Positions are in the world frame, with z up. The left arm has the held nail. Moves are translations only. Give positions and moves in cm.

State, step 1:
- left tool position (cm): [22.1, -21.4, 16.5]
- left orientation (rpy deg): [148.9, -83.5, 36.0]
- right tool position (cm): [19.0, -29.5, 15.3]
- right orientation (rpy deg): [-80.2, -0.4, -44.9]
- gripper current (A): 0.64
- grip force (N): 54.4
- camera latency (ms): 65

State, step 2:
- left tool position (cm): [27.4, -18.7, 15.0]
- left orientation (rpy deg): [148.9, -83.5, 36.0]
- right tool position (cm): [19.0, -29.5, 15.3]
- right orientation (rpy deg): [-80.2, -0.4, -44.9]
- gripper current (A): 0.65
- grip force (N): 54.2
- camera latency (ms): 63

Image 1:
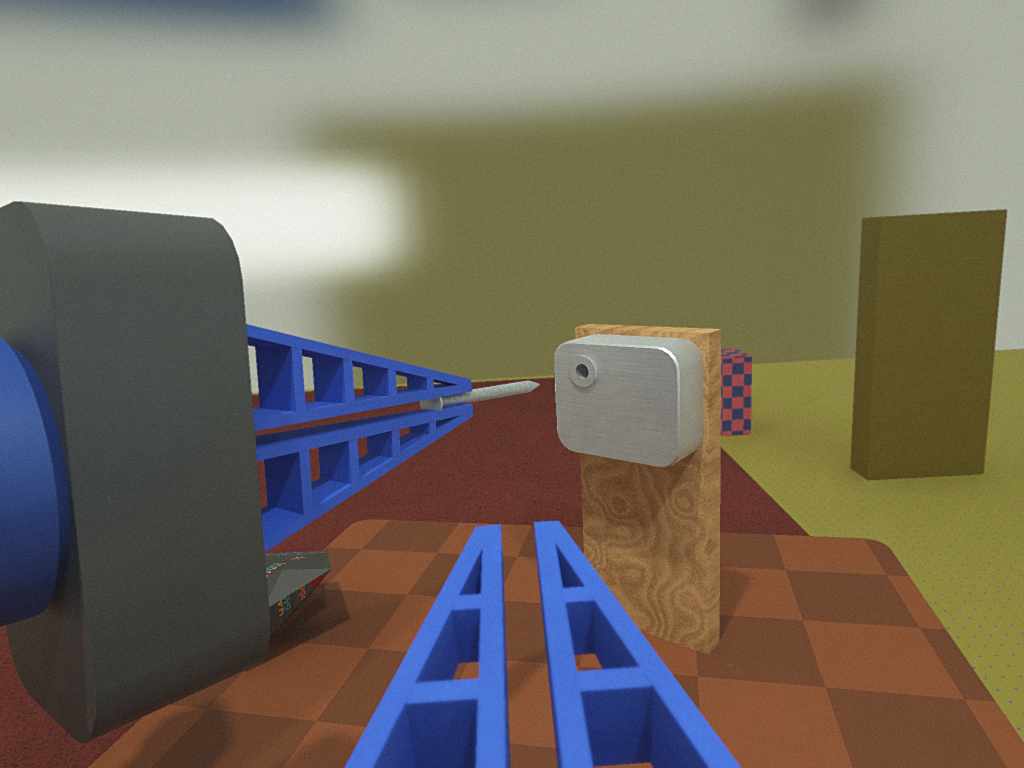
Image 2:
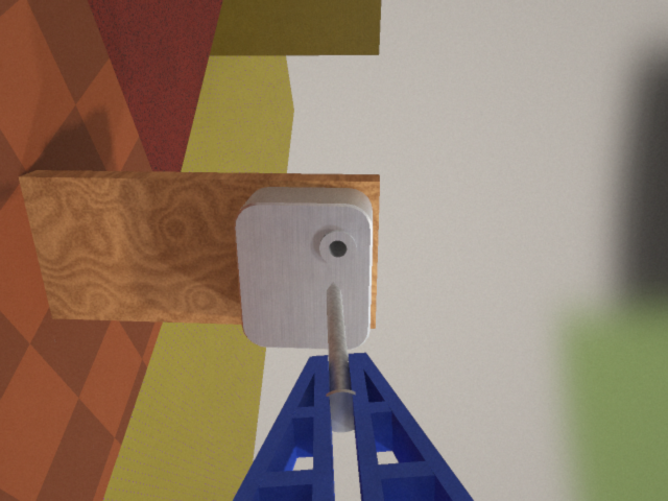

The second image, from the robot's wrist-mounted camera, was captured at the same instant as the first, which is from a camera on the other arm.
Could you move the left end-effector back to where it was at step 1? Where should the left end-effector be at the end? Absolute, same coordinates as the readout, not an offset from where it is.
[22.1, -21.4, 16.5]
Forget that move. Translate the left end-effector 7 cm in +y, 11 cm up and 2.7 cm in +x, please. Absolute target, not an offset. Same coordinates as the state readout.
[30.1, -11.7, 26.0]
